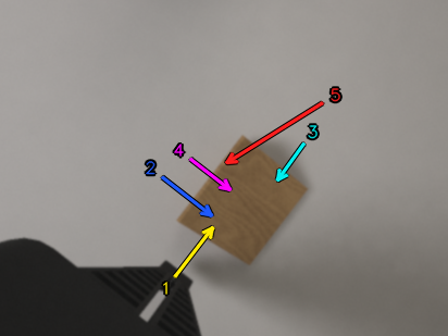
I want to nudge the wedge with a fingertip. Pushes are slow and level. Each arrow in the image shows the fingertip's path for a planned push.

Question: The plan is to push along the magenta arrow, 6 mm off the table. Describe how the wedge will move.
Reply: It slides along with almost no turn.
